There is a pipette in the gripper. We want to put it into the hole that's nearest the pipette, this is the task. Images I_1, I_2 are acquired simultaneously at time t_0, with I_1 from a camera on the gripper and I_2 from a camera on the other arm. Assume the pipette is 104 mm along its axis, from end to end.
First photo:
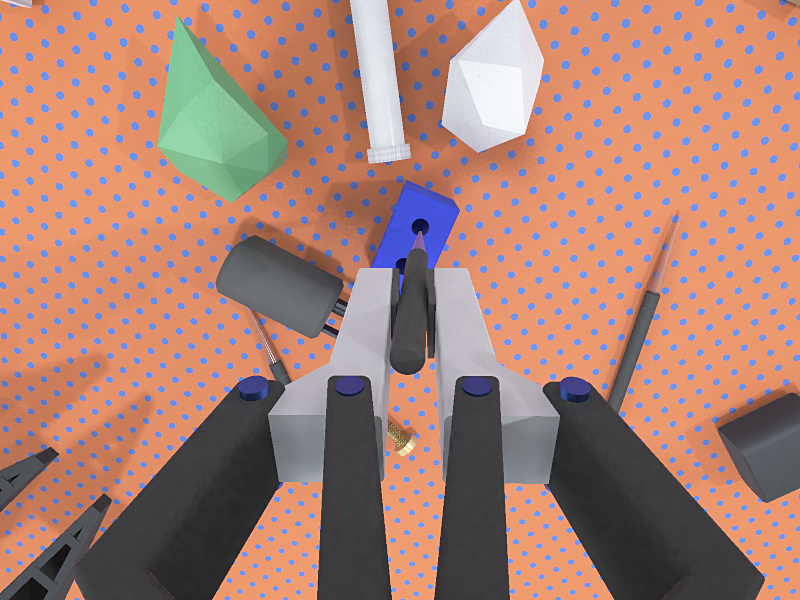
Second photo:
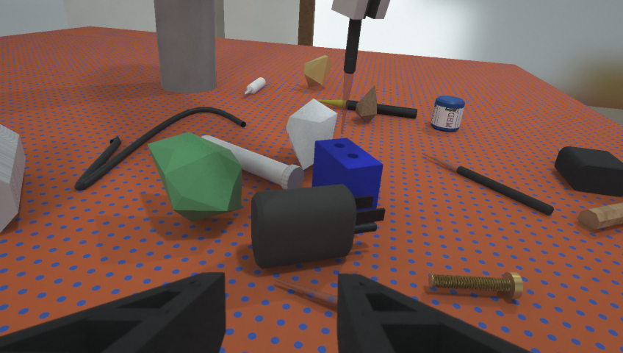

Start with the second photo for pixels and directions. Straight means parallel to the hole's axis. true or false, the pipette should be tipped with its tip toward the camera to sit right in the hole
true
